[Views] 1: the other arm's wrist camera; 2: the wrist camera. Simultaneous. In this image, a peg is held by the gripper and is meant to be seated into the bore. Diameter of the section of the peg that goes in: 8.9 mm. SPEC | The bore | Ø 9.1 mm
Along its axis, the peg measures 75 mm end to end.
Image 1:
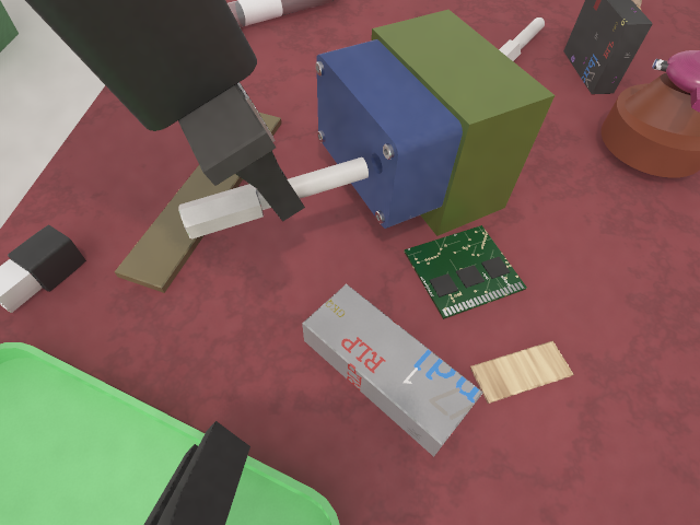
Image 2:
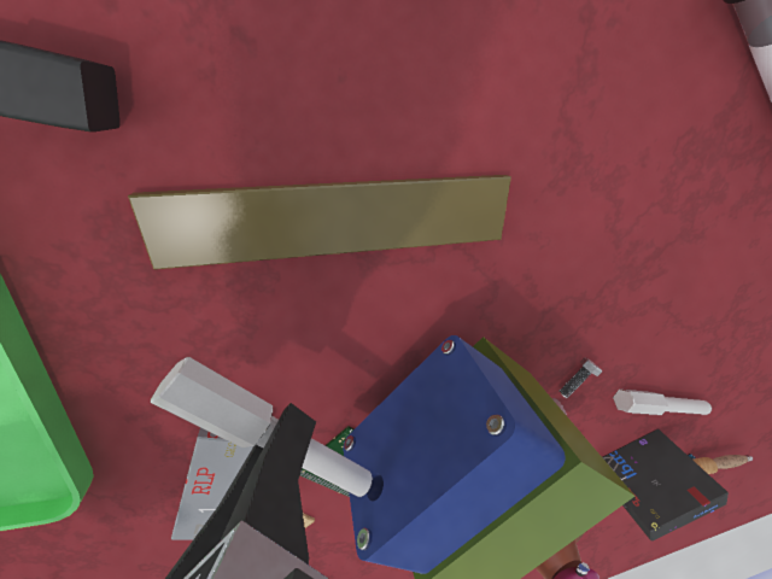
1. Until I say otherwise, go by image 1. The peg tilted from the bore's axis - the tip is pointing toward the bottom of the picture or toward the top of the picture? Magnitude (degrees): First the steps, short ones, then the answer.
Tip at [364, 167]
50 mm back along its center line: [247, 202]
If it were straight, that would be at [250, 207]
The difference has a component of 4.8 px toward the top of the picture
At about 2.61 px/mm, that's 4.8 / 2.61 = 1.8 mm
Its back end leans asin(1.8 / 50) = 2° that way, so its tip points toward the bottom of the picture
Answer: 2° down

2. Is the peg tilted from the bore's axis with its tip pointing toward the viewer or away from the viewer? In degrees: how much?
6° toward

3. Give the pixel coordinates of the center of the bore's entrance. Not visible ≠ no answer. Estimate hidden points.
[376, 163]

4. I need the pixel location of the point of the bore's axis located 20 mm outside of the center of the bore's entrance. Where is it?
[334, 178]

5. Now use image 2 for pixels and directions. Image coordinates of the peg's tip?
[362, 483]

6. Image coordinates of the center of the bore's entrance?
[374, 487]

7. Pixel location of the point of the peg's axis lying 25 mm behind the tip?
[310, 454]

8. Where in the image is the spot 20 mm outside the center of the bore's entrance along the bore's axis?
[332, 471]

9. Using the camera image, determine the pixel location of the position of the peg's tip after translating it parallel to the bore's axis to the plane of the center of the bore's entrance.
[375, 487]

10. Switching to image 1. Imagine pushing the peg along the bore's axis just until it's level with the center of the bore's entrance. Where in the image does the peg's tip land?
[376, 163]
